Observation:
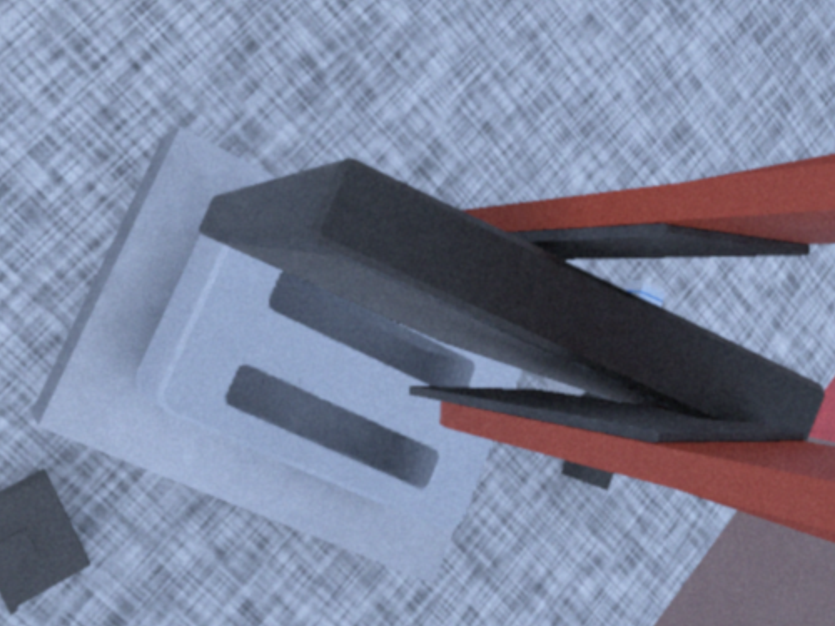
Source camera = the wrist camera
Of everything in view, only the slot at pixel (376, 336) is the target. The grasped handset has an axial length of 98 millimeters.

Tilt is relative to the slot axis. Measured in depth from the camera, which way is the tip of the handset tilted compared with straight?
Away from the camera
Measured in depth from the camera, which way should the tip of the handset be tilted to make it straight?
Toward the camera
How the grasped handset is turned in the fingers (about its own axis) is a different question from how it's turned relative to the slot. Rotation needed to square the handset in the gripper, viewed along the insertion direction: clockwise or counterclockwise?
Counterclockwise
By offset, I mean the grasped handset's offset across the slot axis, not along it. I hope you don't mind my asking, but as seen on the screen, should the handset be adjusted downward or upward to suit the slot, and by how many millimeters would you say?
Downward, 12.8 mm
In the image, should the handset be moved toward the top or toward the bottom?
Bottom
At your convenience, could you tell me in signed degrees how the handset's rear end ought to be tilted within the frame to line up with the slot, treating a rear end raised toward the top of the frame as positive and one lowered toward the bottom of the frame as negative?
+3°
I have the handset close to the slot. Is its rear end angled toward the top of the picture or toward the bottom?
Bottom
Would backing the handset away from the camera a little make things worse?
No
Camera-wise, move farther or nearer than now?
Farther
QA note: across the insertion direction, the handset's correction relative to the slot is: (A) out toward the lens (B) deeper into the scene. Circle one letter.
B
